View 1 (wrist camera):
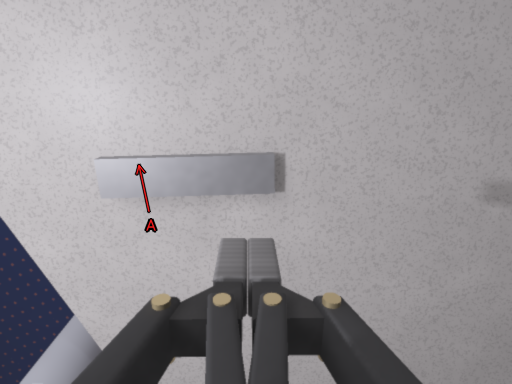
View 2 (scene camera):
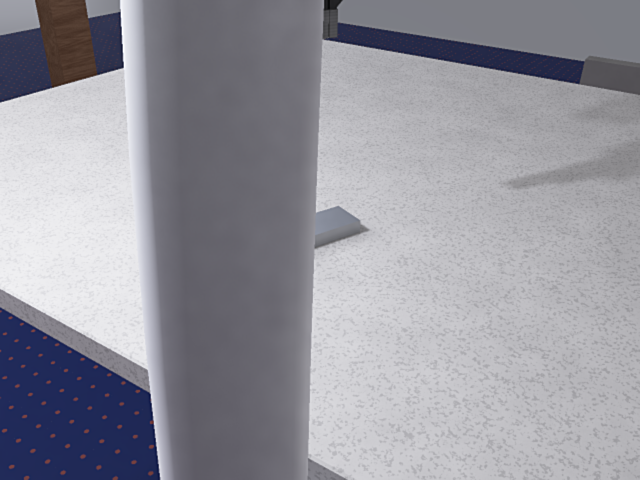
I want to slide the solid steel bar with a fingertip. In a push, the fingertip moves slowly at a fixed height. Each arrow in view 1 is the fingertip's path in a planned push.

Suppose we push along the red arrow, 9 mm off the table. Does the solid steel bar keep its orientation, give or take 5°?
No
